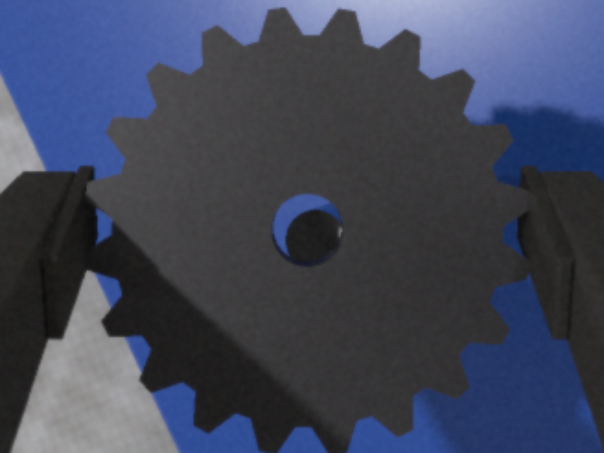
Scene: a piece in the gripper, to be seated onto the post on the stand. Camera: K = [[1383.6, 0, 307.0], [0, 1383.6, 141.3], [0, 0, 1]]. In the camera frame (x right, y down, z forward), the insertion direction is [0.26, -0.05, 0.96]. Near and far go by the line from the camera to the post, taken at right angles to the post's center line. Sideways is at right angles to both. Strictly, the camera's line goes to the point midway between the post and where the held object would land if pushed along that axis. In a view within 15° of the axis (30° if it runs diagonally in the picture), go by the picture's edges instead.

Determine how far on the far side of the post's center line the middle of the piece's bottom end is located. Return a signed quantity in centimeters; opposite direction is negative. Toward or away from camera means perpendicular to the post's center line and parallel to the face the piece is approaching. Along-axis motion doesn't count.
-0.15
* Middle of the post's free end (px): [315, 241]
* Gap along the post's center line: 0.60 cm
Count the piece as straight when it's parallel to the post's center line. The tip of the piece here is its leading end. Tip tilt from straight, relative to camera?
15° away from the camera.
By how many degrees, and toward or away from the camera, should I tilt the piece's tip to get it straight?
15 degrees, toward the camera.
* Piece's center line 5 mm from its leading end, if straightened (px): [294, 232]
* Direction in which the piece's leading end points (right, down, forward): [0.00, 0.02, 1.00]
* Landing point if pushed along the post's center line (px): [322, 221]
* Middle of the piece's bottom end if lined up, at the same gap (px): [301, 248]
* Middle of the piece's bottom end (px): [307, 227]
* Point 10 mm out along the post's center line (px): [290, 252]
